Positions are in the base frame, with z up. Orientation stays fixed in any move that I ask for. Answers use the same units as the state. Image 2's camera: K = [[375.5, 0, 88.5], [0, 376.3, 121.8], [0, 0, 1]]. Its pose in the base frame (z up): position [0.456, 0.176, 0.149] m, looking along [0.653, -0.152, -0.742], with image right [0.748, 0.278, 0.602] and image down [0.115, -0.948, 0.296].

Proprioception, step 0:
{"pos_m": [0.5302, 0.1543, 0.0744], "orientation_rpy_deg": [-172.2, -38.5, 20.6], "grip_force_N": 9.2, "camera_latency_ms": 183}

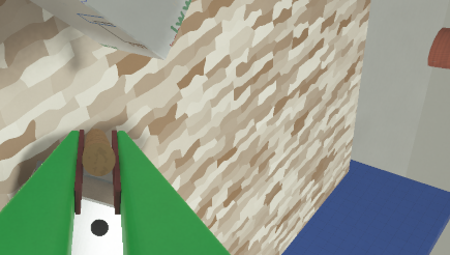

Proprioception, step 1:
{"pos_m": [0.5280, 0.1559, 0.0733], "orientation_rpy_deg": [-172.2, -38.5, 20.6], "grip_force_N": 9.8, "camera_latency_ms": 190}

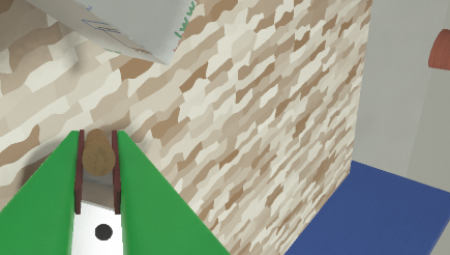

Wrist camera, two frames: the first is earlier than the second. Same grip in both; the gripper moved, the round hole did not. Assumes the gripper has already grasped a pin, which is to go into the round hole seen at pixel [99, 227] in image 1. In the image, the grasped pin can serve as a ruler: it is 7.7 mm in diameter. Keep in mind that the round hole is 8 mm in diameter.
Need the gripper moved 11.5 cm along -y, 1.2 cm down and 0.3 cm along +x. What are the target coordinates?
[0.5310, 0.0409, 0.0613]

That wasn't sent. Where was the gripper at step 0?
[0.5302, 0.1543, 0.0744]

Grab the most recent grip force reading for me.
9.8 N
